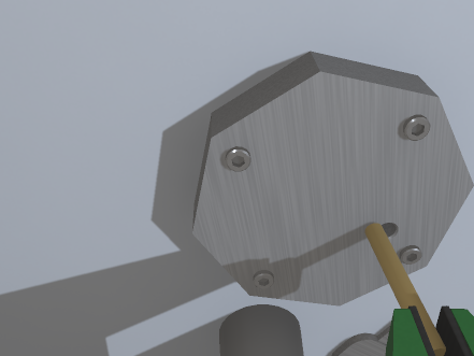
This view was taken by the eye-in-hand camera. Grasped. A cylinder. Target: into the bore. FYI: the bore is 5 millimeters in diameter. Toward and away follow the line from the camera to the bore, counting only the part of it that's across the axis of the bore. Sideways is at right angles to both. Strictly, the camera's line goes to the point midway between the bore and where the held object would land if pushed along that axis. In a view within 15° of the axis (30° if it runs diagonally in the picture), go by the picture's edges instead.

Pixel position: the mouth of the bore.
(387, 231)
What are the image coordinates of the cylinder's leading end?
(373, 228)
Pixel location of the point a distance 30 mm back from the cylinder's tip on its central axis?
(420, 322)
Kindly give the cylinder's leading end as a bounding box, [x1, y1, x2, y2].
[364, 222, 381, 235]
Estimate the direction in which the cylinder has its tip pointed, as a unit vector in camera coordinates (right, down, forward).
[-0.16, -0.65, 0.74]
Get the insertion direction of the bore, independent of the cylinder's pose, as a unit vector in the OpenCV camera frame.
[-0.07, -0.59, 0.80]
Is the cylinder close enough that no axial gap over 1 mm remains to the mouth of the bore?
Yes
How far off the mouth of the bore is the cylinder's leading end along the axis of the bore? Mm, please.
0.4 mm
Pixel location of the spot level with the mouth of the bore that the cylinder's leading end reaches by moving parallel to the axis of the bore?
(372, 228)
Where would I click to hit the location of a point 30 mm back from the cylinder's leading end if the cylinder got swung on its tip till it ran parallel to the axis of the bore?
(410, 316)
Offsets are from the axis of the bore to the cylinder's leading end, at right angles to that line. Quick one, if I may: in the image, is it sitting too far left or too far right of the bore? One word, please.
left
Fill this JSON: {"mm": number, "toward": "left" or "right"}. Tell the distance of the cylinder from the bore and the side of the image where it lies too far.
{"mm": 3.1, "toward": "left"}
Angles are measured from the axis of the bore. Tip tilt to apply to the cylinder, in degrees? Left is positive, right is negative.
-2.3°
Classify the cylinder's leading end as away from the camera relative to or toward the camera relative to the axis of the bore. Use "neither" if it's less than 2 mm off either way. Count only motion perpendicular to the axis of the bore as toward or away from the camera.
Toward
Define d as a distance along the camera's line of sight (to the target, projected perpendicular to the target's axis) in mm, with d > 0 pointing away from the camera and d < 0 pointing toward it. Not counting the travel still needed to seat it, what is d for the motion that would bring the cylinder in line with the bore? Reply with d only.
3.1
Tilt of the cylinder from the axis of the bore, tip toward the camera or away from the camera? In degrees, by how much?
Toward, 6.2°
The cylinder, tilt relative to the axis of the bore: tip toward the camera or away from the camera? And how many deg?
Toward, 6.2°
